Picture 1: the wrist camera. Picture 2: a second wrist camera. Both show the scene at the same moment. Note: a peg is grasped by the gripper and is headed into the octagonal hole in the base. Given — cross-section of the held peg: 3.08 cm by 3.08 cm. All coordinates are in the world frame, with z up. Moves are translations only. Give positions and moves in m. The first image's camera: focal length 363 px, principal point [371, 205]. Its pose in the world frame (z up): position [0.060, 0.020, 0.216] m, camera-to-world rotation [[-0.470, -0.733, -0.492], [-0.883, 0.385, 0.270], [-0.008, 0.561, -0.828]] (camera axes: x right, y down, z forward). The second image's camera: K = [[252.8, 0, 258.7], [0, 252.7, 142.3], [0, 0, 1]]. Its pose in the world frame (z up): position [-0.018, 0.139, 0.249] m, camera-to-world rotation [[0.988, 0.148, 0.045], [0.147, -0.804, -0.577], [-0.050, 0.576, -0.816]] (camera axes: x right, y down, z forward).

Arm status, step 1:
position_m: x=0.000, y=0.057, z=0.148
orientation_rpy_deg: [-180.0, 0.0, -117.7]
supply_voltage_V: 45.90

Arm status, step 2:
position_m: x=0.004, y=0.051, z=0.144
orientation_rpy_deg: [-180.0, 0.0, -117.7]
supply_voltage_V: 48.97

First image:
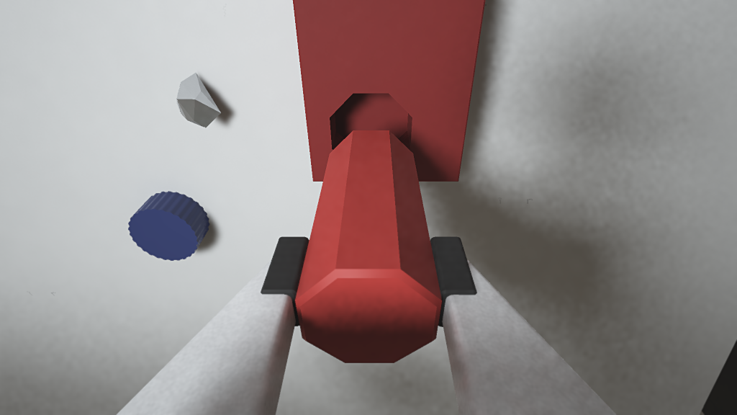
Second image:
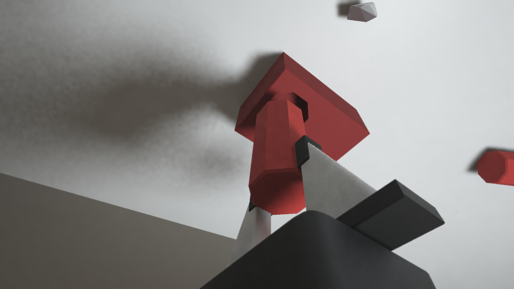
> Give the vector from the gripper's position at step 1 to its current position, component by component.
x=0.004, y=-0.006, z=-0.004
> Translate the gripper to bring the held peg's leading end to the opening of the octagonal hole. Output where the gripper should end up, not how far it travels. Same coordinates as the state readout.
x=0.010, y=0.048, z=0.128
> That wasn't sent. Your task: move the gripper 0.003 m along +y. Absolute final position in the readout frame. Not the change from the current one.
x=0.004, y=0.054, z=0.144
